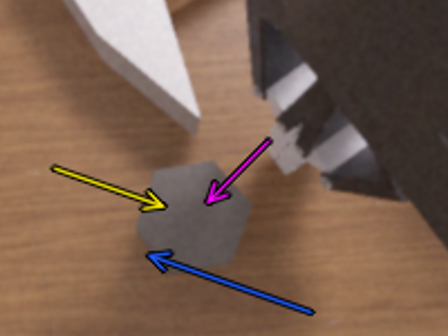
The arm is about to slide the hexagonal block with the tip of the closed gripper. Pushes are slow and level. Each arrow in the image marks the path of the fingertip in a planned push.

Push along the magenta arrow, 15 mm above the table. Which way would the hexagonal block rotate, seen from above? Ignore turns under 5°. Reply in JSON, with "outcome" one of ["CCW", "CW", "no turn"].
{"outcome": "no turn"}
